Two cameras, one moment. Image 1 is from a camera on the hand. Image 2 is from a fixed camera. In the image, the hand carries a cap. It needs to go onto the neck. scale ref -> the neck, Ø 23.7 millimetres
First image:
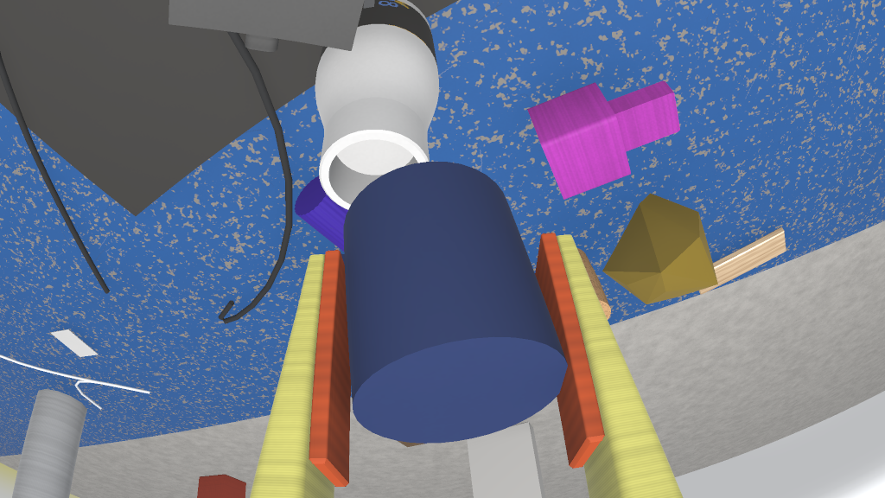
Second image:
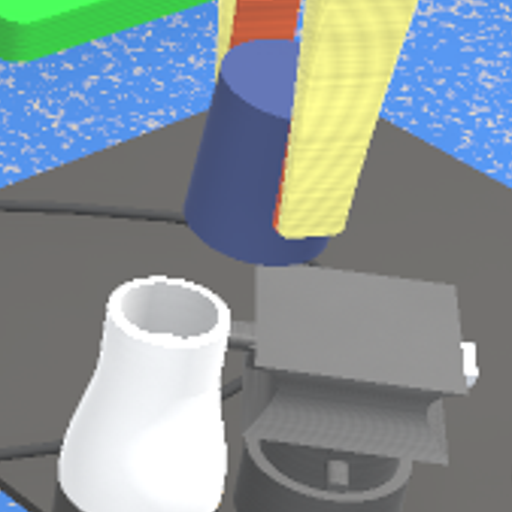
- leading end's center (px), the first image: [427, 228]
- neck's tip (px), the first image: [374, 176]
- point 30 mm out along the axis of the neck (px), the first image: [373, 291]
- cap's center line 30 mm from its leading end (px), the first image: [461, 394]
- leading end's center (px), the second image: [255, 222]
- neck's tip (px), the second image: [169, 310]
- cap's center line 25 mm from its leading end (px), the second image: [289, 107]
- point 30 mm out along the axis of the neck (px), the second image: [193, 175]
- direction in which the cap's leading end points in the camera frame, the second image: [-0.13, 0.75, 0.65]
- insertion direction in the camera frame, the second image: [-0.07, 0.80, 0.60]
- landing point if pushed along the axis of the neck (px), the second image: [233, 336]
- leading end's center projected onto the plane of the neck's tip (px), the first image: [419, 135]
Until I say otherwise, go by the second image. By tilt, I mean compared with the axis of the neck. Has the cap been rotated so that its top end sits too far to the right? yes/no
yes
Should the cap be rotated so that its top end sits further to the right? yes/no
no
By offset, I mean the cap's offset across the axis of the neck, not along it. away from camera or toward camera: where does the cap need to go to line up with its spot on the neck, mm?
away from camera, 5.3 mm
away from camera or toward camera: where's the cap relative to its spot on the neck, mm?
toward camera, 5.3 mm
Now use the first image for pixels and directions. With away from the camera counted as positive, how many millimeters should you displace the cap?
10.2 mm
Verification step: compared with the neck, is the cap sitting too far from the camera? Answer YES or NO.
NO
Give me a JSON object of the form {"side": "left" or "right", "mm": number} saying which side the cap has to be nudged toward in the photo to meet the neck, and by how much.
{"side": "left", "mm": 9.3}
